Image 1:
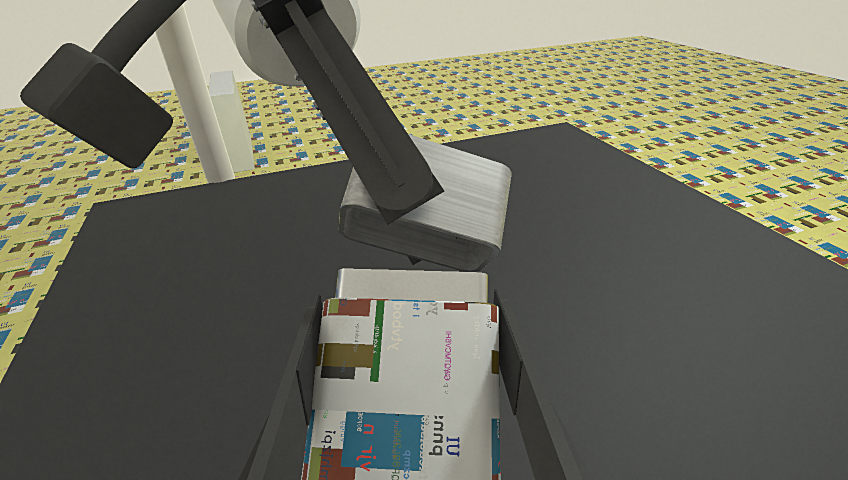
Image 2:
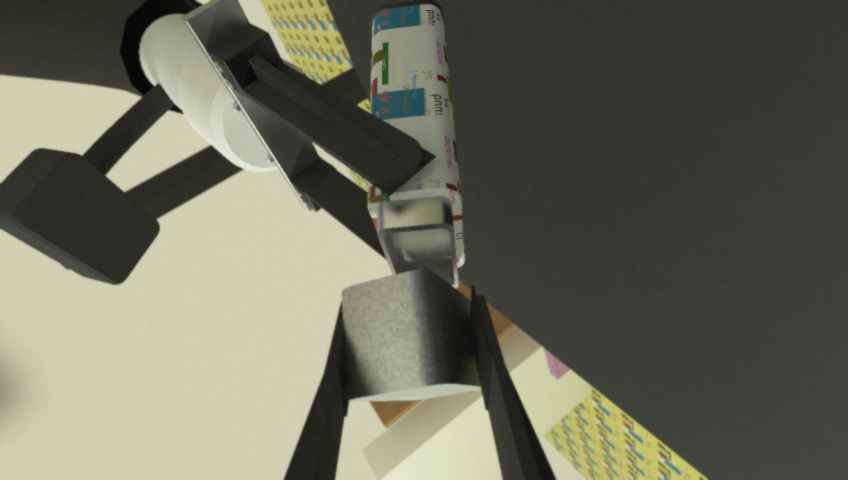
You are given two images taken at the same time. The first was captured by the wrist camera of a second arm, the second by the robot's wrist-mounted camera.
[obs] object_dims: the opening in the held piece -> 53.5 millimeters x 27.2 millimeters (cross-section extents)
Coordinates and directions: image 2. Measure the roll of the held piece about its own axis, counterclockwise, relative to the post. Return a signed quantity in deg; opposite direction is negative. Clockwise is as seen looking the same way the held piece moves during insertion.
+16

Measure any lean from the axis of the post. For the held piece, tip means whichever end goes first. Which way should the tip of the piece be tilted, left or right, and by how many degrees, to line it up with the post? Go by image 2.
Right, 5 degrees

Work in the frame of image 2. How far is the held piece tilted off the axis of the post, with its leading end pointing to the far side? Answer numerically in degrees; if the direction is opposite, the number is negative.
-8

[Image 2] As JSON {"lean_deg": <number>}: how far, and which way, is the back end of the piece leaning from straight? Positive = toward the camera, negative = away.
{"lean_deg": -8}

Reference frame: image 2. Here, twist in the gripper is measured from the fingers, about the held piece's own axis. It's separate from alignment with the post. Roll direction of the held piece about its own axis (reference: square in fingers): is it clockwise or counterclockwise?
Counterclockwise

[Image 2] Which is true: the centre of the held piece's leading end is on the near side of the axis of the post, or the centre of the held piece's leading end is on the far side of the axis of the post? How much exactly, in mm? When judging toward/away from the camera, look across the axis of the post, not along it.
Far side, 0.5 mm
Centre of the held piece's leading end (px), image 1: (416, 241)
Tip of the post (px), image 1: (414, 280)
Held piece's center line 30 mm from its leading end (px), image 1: (431, 174)
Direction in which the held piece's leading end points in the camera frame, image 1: [-0.20, 0.90, -0.39]
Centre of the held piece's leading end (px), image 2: (414, 298)
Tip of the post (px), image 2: (422, 263)
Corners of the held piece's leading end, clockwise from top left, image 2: (332, 290), (427, 265), (476, 304), (406, 320)
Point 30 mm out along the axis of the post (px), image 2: (426, 340)
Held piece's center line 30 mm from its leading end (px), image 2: (426, 384)
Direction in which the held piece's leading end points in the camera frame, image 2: [-0.14, -0.92, 0.36]
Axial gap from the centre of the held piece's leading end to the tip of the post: 13.9 mm
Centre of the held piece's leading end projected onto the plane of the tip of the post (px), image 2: (413, 264)
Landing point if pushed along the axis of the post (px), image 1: (414, 278)

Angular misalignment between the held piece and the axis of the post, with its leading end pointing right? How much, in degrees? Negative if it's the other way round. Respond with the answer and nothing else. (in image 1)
-9

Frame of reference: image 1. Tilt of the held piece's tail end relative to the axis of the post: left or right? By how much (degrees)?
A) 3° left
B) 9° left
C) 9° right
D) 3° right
C

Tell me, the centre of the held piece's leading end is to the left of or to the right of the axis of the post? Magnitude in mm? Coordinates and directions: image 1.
Left, 0.2 mm
